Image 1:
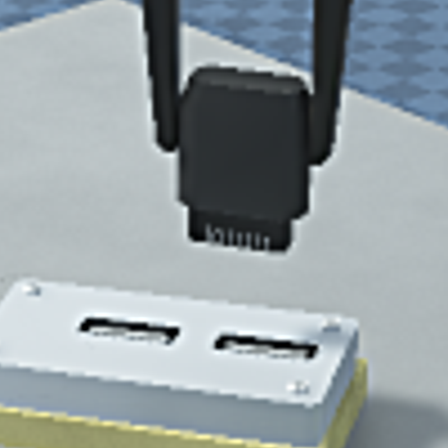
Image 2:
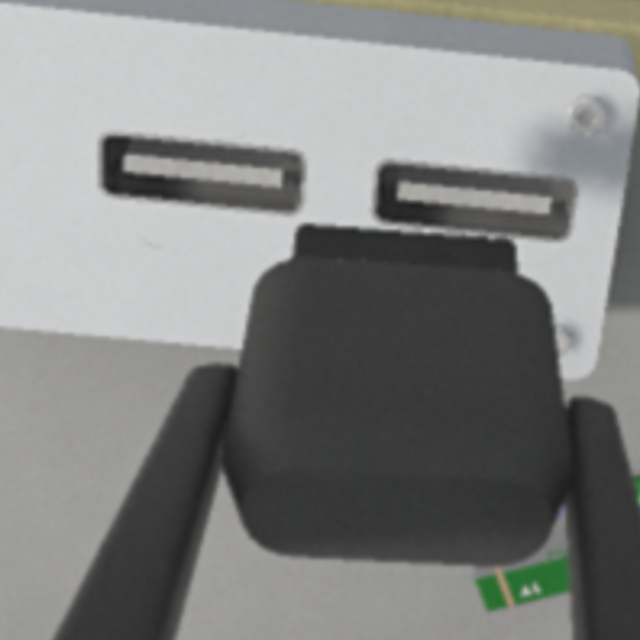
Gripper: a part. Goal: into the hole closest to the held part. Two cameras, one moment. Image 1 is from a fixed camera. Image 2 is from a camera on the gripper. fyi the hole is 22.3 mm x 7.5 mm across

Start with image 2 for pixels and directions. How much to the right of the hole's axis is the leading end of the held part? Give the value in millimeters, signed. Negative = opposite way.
-6.9
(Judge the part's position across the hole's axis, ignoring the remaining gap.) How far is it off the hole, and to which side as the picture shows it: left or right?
6.9 mm to the left
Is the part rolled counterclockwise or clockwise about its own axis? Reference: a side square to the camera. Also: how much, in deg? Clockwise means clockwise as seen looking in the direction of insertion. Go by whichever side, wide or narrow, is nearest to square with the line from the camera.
4° clockwise
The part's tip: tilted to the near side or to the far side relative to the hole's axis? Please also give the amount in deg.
3° to the near side
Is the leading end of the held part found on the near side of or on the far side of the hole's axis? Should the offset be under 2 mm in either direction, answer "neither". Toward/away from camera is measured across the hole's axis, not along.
near side
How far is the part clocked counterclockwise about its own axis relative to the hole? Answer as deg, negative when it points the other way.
0
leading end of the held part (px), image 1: (240, 240)
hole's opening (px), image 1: (265, 346)
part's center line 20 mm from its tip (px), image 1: (244, 157)
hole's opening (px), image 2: (474, 201)
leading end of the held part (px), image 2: (404, 259)
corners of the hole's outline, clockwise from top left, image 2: (379, 161), (575, 181), (566, 239), (374, 220)
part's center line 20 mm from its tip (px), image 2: (401, 379)
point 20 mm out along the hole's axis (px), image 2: (471, 288)
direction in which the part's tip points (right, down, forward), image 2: [-0.07, -0.47, 0.88]
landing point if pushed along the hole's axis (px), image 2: (416, 161)
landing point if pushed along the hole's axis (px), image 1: (239, 334)
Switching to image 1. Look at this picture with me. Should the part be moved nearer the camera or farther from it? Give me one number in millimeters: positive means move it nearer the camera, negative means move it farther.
+5.8 mm
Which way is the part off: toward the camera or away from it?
Away from the camera, 5.8 mm.
